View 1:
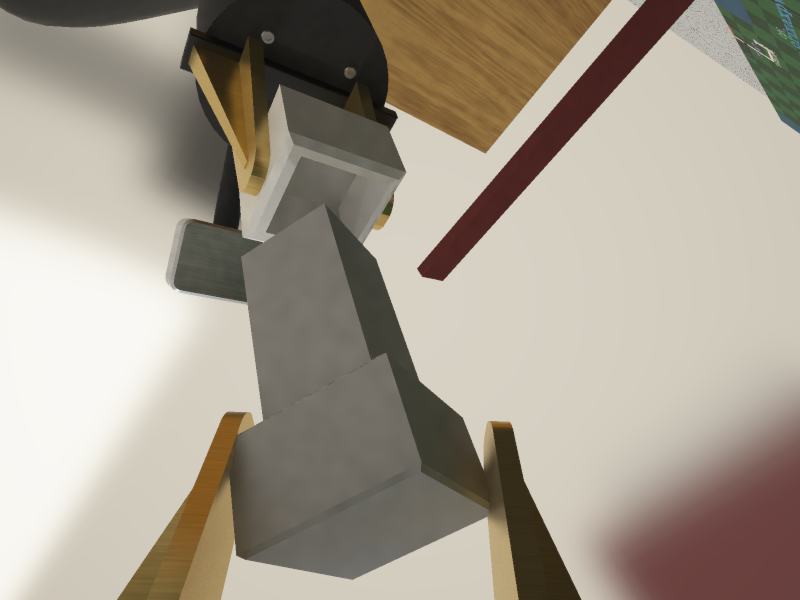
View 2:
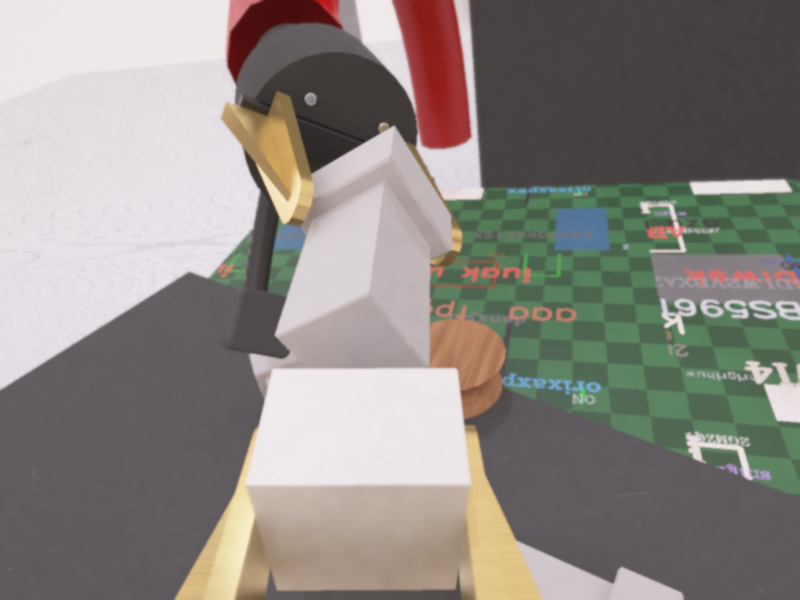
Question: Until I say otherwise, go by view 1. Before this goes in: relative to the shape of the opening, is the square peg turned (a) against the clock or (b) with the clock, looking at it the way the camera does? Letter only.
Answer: b
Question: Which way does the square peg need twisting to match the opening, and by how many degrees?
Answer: Counterclockwise, 32°
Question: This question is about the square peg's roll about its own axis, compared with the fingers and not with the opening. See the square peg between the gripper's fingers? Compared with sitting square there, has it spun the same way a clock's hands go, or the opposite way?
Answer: It has spun the opposite way to a clock's hands, by 30°.
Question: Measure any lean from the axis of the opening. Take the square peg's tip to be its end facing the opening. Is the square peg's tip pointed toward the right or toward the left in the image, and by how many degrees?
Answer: Toward the left, 2°
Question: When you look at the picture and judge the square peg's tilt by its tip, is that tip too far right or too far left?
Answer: The tip is too far left.
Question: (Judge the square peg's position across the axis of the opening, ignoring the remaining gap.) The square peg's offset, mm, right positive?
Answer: -7.5 mm
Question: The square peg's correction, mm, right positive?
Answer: 7.5 mm
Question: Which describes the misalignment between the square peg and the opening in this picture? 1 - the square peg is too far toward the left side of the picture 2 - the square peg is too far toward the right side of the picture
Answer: 1
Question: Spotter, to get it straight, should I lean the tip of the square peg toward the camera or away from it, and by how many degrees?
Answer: Away from the camera, 2°
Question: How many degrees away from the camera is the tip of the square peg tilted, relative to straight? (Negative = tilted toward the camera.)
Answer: -2°
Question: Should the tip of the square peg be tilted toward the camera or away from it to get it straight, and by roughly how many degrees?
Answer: Away from the camera, 2°
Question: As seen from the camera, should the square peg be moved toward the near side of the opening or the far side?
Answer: near
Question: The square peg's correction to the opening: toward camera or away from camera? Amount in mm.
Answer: Toward camera, 2.4 mm.
